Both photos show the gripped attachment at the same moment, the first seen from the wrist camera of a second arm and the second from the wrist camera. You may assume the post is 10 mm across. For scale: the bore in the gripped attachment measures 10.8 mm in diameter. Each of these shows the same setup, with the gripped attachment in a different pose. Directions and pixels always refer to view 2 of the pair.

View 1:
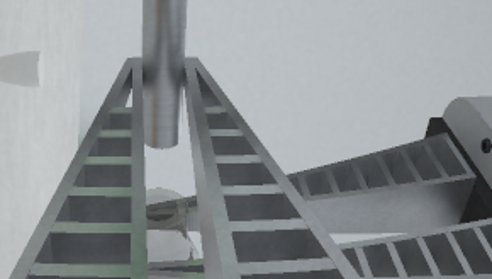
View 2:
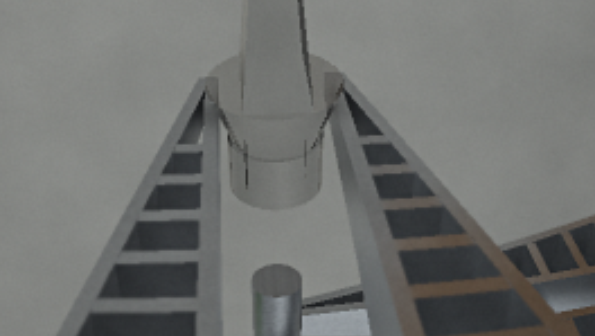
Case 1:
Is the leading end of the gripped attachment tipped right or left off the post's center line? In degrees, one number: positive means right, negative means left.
0.1
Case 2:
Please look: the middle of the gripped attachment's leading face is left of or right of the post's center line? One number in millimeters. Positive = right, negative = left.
0.0
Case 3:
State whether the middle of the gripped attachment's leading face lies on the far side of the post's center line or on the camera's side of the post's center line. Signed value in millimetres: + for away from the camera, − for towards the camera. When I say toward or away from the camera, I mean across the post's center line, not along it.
0.3
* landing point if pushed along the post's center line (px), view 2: (276, 279)

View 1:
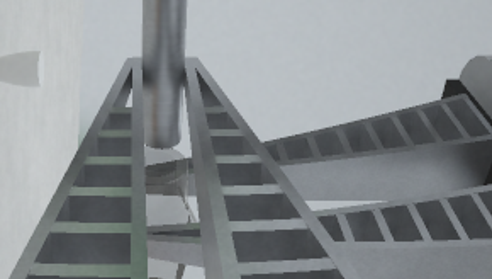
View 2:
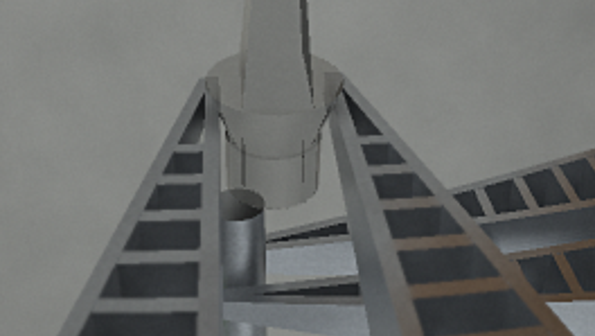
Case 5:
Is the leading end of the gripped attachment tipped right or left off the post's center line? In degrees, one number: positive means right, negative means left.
-1.6
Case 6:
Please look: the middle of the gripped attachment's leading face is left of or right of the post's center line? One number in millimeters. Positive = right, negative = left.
6.5
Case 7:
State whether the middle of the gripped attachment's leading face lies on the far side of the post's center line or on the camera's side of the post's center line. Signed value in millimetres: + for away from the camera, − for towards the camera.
1.9
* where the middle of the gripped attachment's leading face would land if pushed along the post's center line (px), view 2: (272, 197)

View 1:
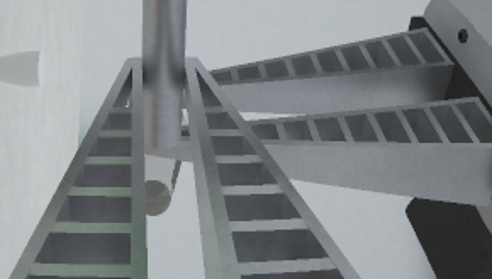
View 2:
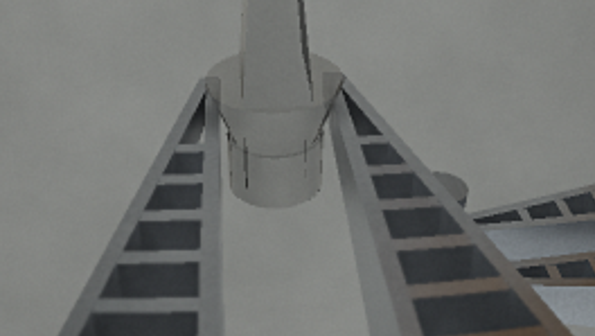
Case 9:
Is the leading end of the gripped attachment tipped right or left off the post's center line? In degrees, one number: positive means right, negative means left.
3.8
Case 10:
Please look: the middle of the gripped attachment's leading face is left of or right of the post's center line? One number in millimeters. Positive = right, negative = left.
-30.1
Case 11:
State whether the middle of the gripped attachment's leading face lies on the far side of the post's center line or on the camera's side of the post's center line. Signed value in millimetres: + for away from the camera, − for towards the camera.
-6.4
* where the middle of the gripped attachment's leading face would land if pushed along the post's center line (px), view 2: (275, 185)
